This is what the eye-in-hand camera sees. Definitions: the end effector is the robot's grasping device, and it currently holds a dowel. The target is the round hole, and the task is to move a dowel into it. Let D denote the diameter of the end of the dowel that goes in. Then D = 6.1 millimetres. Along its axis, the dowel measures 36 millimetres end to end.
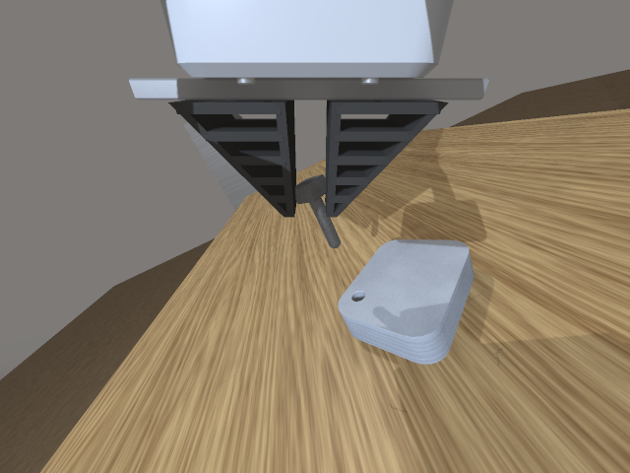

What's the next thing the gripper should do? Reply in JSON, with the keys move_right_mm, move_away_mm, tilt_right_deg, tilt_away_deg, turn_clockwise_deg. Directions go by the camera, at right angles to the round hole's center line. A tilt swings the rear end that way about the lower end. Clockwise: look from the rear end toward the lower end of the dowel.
{"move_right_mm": -0.2, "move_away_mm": -1.6, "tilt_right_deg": 0, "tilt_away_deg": 0, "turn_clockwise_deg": 0}
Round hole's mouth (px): (358, 295)
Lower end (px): (336, 247)
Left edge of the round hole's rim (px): (351, 298)
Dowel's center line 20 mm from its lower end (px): (321, 212)
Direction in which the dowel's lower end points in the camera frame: [0.40, 0.83, 0.38]
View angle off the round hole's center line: 50°
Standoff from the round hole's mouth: 31.9 mm
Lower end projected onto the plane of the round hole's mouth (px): (357, 293)
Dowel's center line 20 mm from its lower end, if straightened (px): (321, 212)
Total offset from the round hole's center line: 1.6 mm
